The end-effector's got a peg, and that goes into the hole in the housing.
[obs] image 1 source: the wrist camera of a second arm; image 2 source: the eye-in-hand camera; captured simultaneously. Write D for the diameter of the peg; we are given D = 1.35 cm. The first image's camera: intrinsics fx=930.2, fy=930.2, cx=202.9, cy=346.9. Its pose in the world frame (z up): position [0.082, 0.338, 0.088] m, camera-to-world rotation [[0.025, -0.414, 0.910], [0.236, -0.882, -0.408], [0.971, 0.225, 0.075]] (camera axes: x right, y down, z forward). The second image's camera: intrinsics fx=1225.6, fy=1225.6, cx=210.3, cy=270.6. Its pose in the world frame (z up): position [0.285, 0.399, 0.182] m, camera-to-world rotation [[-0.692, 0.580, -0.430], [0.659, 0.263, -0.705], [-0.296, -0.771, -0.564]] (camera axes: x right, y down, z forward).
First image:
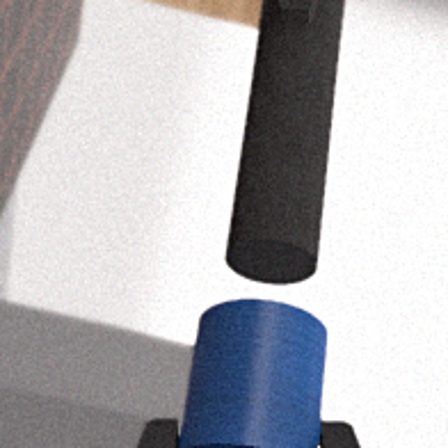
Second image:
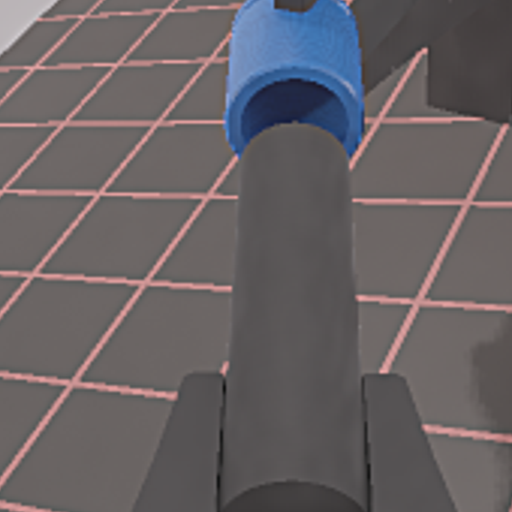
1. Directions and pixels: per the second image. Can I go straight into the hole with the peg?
Yes. It's lined up and straight, so push it straight in.
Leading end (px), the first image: [270, 263]
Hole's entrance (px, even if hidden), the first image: [263, 326]
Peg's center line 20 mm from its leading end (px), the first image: [285, 146]
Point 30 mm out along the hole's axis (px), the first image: [285, 145]
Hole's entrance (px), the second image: [294, 125]
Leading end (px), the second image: [294, 169]
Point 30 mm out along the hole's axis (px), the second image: [294, 275]
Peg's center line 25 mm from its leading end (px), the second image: [294, 303]
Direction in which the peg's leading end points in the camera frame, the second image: [0.05, -0.64, 0.77]
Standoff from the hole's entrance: 9.7 mm
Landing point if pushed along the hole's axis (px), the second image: [294, 125]
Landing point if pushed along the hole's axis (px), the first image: [263, 326]
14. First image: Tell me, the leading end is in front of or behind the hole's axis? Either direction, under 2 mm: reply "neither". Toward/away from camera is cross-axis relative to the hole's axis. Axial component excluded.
neither
